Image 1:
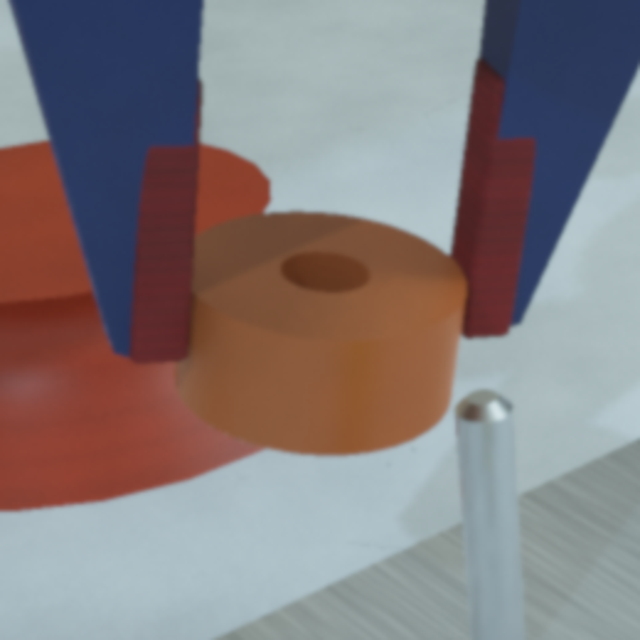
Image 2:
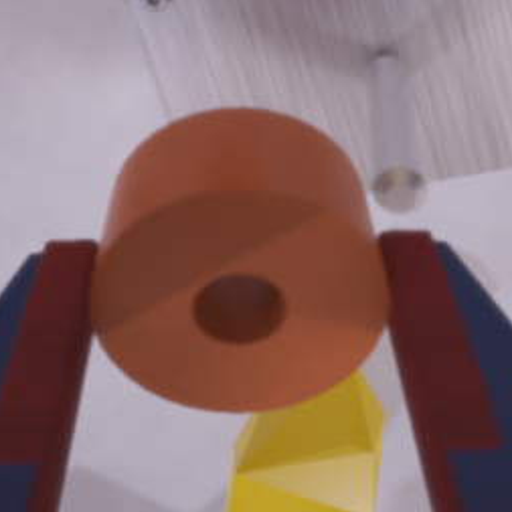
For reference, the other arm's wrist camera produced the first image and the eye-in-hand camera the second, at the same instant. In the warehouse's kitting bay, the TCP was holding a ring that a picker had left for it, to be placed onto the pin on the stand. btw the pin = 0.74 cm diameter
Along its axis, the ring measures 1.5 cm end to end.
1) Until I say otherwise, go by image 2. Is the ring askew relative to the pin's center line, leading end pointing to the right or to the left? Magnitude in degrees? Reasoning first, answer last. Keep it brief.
Leading end at (237,214)
10 mm back along its center line: (238,274)
If it were straight, that would be at (225,267)
The difference has a component of 13.8 px to the right
At about 8.61 px/mm, that's 13.8 / 8.61 = 1.6 mm
Its tail end leans asin(1.6 / 10) = 9° that way, so its leading end points to the left
Final answer: Left, 9°

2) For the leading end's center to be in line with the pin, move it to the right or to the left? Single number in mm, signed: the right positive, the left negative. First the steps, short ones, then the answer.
Leading end at (237,214), pin at (400,198)
Gap along the axis ≈ 6.8 mm
Pushed straight on, it lands at (245,183)
Its miss has a component of 156.2 px to the left
Scale that way ≈ 7.46 px/mm
Offset = 156.2 / 7.46 = 20.9 mm
Final answer: 20.9

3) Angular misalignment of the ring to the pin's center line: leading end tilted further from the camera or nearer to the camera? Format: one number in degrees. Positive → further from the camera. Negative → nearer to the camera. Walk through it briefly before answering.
Leading end at (237,214)
10 mm back along its center line: (238,274)
If it were straight, that would be at (225,267)
The difference has a component of 6.3 px further from the camera
At about 7.18 px/mm, that's 6.3 / 7.18 = 0.9 mm
Its tail end leans asin(0.9 / 10) = 5° that way, so its leading end points nearer to the camera
Final answer: -5
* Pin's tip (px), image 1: (482,396)
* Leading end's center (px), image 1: (314,383)
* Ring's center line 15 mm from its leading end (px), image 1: (325,271)
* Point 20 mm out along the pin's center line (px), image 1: (473,251)
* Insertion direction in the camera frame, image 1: [0.02, 0.89, 0.45]
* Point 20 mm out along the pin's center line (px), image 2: (412,309)
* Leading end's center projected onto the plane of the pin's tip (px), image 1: (320,433)

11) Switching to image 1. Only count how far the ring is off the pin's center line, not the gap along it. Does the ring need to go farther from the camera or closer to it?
Farther from the camera, by 5.5 mm.
